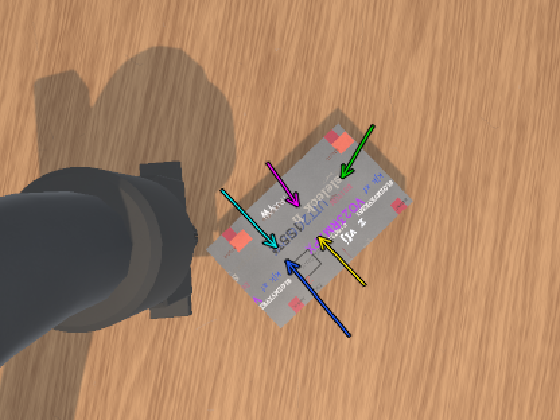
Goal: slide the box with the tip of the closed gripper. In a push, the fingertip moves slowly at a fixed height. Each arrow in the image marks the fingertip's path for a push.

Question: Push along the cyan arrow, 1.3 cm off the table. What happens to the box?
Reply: It slides, and turns counterclockwise by about 25° (seen from above).
